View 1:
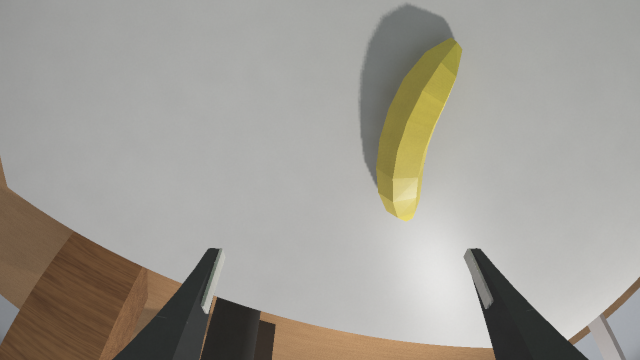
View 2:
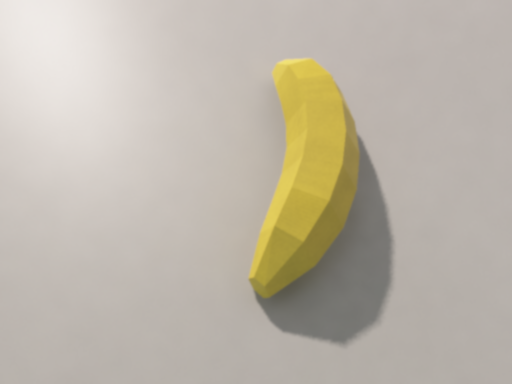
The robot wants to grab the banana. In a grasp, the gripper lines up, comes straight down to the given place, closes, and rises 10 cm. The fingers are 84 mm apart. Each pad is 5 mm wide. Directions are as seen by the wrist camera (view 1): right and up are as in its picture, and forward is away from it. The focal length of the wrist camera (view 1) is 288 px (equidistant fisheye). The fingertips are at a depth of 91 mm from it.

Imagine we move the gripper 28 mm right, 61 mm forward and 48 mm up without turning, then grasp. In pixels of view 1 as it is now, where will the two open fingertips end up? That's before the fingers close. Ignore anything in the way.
(312, 135) and (458, 141)

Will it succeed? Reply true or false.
true
